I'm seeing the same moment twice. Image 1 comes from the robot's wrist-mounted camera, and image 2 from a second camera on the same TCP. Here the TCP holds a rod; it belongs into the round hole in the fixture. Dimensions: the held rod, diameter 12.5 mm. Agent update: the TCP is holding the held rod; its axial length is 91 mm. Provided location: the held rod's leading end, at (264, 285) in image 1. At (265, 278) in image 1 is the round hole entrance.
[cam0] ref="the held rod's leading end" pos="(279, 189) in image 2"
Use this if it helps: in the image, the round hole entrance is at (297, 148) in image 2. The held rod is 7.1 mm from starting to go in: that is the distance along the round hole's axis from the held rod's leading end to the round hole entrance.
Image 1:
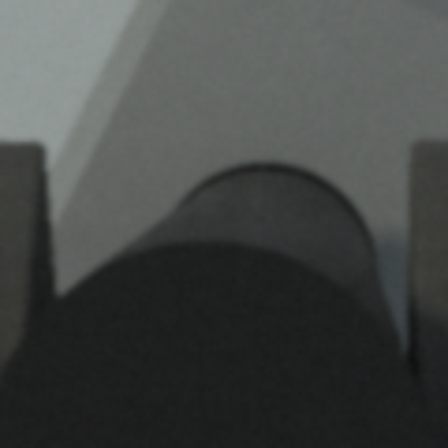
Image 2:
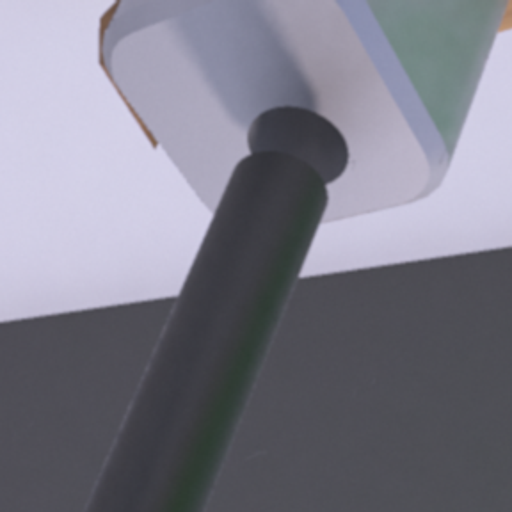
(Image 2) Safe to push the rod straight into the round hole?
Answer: Yes. It's lined up and straight, so slide it straight in.
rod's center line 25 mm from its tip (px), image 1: (255, 315)
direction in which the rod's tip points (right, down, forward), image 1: [0.00, 0.20, 0.98]
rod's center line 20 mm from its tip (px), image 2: (227, 314)
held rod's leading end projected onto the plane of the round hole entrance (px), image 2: (296, 148)
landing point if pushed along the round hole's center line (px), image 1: (266, 278)
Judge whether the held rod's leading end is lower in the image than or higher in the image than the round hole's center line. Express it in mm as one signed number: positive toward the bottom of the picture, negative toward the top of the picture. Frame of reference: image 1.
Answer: 0
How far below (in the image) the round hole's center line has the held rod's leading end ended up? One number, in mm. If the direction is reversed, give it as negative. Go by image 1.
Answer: 0
